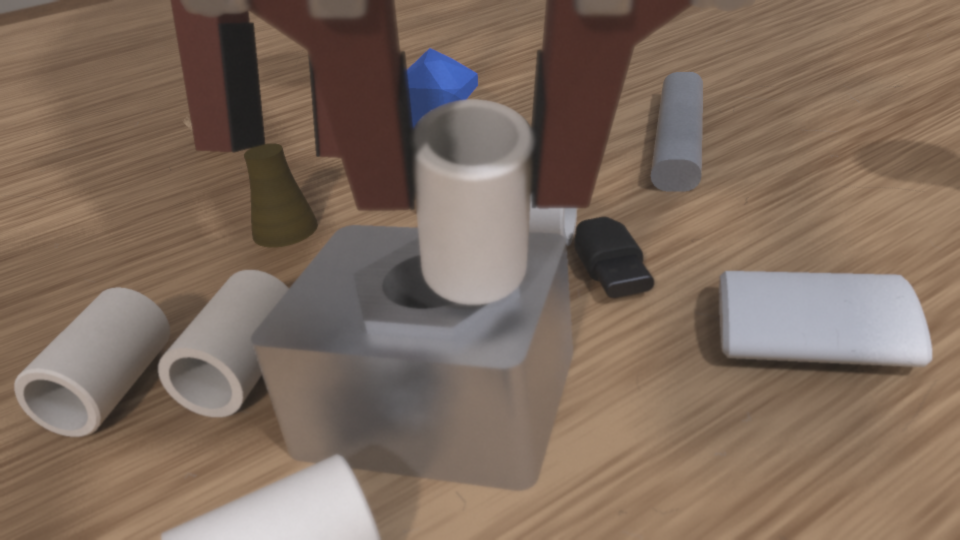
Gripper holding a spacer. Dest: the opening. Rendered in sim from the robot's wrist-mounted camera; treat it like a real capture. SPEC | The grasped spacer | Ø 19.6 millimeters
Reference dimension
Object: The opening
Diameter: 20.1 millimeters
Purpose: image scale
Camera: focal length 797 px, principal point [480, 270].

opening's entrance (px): [433, 278]
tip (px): [474, 263]
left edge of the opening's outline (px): [382, 286]
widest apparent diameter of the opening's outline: 103 px
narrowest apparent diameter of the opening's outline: 55 px
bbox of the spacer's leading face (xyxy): [422, 226, 526, 304]
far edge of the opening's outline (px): [430, 252]
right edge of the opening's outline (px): [484, 270]
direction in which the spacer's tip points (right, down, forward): [0.00, 0.66, 0.75]
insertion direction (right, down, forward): [0.11, 0.84, 0.53]
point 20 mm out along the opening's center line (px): [417, 186]
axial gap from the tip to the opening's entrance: 4.2 mm
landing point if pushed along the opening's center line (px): [476, 282]
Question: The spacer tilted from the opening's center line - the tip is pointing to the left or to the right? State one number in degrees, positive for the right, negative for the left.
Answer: -4
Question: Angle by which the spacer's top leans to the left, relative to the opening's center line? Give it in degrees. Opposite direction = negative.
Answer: -4
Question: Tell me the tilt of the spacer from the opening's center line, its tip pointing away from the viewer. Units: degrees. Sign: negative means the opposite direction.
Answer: 17
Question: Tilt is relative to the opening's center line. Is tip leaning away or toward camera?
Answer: away
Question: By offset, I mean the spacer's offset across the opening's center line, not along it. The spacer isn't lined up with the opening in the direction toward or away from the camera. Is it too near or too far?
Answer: Too near
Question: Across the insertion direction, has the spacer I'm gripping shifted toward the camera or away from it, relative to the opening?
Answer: It has shifted toward the camera.
